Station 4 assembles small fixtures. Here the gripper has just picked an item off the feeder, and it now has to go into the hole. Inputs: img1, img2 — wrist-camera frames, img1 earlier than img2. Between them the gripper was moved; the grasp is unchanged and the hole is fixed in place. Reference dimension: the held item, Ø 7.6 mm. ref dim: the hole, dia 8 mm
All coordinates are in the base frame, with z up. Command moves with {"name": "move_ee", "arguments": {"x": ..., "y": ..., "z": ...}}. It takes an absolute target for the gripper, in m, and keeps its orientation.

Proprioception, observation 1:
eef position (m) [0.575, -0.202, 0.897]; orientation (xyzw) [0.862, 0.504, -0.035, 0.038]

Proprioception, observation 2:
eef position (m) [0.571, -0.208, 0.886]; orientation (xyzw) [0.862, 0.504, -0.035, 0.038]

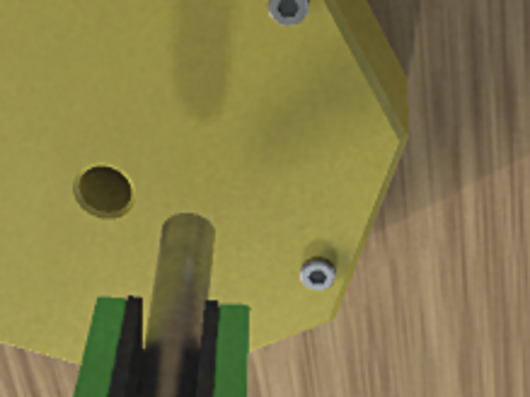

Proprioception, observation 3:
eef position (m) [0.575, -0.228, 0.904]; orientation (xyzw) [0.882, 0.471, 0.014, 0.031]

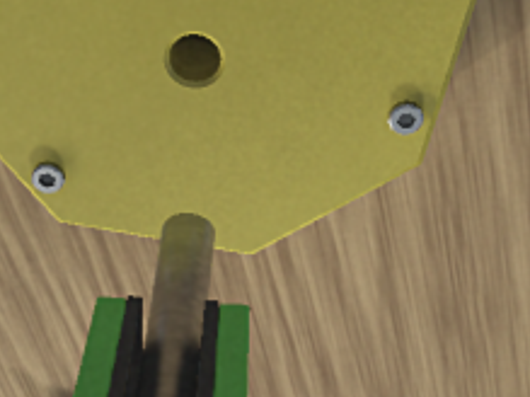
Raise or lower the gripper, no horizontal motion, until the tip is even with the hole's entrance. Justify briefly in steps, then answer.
Now at [0.575, -0.228, 0.904]
Move by [0.000, 0.000, -0.026]
x: 0.575 + 0.000 = 0.575
y: -0.228 + 0.000 = -0.228
z: 0.904 - 0.026 = 0.878
=> {"name": "move_ee", "arguments": {"x": 0.575, "y": -0.228, "z": 0.878}}

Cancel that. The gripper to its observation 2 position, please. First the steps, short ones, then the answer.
Now at [0.575, -0.228, 0.904]
Move by [-0.004, 0.020, -0.018]
x: 0.575 - 0.004 = 0.571
y: -0.228 + 0.020 = -0.208
z: 0.904 - 0.018 = 0.886
=> {"name": "move_ee", "arguments": {"x": 0.571, "y": -0.208, "z": 0.886}}

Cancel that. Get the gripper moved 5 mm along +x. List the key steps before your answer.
Now at [0.575, -0.228, 0.904]
Move by [0.005, 0.000, 0.000]
x: 0.575 + 0.005 = 0.580
y: -0.228 + 0.000 = -0.228
z: 0.904 + 0.000 = 0.904
=> {"name": "move_ee", "arguments": {"x": 0.580, "y": -0.228, "z": 0.904}}
